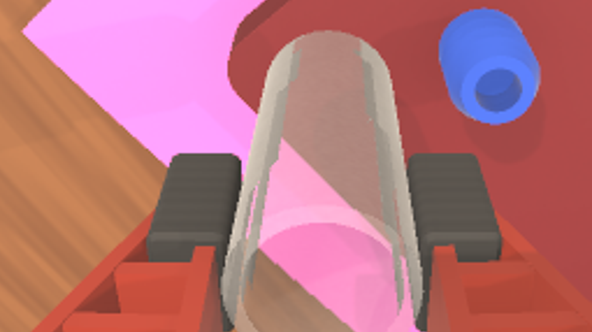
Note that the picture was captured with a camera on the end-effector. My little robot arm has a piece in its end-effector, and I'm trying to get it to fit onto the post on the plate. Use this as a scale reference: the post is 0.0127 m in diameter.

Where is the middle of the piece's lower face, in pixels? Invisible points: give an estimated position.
[328, 90]

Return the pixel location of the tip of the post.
[498, 90]

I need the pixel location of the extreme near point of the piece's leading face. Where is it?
[313, 31]

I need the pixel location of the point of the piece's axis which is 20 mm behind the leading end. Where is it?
[326, 158]

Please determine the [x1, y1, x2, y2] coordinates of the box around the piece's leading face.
[265, 30, 391, 147]

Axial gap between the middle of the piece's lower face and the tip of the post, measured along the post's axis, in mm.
1.1 mm

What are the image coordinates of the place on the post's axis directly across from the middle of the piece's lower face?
[500, 94]

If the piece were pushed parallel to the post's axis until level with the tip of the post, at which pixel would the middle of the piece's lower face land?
[328, 86]

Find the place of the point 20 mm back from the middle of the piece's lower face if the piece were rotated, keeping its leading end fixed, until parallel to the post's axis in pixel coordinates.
[329, 173]

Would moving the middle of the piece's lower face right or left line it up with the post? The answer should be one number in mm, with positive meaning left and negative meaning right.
-21.5

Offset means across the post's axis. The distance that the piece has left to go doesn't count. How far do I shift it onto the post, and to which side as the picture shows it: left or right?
21.5 mm to the right

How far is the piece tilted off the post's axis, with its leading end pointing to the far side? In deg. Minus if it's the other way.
5

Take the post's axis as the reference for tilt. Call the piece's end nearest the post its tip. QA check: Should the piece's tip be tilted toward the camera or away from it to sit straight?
The tip should be tilted 5° toward the camera.

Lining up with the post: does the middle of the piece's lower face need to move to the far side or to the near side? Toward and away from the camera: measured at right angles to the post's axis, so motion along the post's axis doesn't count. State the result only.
far side

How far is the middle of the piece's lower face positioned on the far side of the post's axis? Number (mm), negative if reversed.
-5.6
